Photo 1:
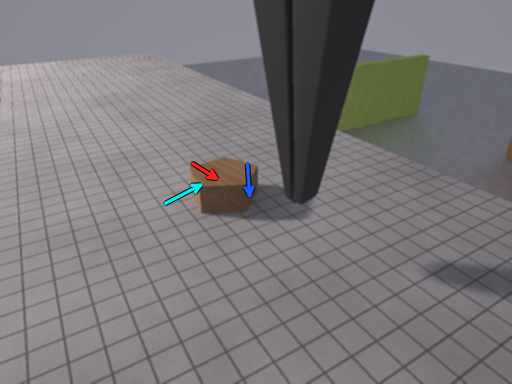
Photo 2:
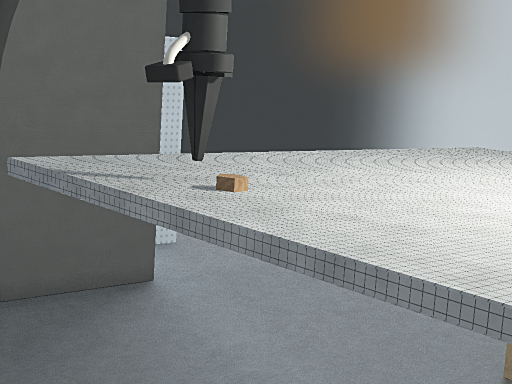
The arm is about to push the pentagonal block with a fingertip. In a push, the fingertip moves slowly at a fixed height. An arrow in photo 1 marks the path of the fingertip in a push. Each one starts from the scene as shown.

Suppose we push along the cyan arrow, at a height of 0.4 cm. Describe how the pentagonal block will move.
It slides, and turns clockwise by about 35° (seen from above).

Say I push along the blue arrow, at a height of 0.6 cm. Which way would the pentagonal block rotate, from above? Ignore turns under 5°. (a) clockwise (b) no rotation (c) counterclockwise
a
